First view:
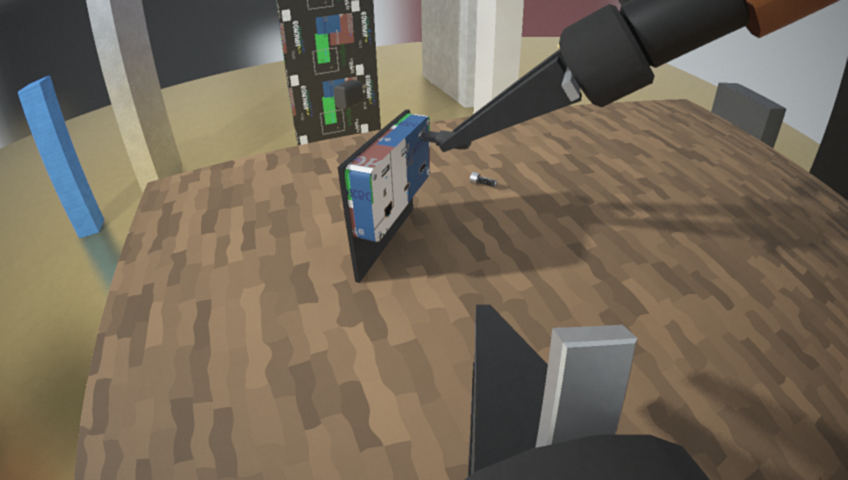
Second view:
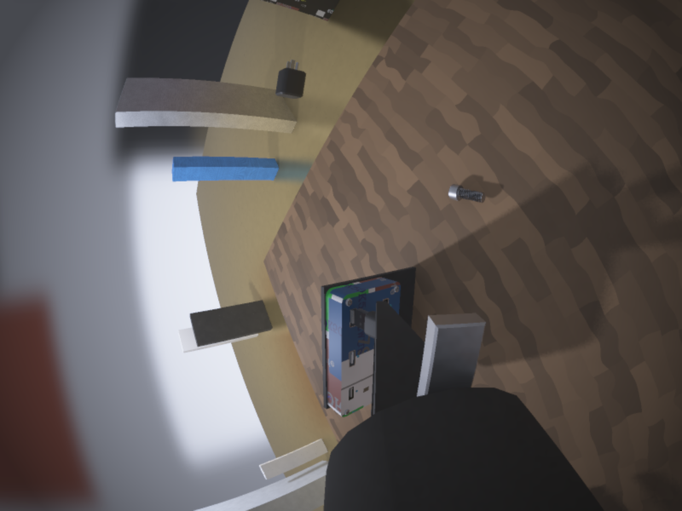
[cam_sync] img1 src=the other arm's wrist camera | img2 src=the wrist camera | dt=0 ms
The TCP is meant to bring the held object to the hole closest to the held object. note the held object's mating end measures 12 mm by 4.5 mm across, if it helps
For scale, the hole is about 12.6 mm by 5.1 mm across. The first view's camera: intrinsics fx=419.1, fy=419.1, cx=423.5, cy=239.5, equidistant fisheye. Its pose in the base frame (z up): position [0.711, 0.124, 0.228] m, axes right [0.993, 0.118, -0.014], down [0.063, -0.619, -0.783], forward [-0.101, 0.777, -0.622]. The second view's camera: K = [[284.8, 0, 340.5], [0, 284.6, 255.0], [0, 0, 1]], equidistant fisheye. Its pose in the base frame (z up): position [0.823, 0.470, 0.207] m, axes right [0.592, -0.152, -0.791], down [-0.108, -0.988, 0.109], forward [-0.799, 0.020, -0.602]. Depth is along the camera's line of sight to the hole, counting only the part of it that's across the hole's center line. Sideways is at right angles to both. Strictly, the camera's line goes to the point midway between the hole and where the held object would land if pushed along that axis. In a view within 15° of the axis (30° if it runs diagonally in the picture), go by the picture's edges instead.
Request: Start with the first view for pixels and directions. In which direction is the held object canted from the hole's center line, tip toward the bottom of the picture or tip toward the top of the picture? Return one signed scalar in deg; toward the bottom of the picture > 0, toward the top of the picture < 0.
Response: 0
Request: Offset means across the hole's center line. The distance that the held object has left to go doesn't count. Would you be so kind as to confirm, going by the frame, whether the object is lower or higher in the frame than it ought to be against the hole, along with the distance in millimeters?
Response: Lower, 2 mm
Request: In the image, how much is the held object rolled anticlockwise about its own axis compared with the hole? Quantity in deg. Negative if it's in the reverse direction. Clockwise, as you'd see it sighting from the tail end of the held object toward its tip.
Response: 0
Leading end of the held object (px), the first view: [424, 135]
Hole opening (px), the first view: [421, 133]
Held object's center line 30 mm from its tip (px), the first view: [460, 141]
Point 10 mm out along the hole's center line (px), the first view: [433, 135]
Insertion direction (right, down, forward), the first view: [-0.93, -0.22, 0.30]
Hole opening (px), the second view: [353, 317]
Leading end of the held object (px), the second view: [357, 316]
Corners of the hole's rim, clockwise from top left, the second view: [350, 310], [356, 308], [355, 325], [350, 327]
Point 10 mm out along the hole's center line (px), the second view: [362, 322]
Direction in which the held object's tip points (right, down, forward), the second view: [-0.61, -0.15, 0.78]
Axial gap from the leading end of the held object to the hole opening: 2 mm
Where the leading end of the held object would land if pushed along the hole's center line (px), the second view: [355, 316]
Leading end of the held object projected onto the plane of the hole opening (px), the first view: [422, 135]
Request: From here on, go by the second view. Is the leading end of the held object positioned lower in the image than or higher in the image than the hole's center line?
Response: Higher
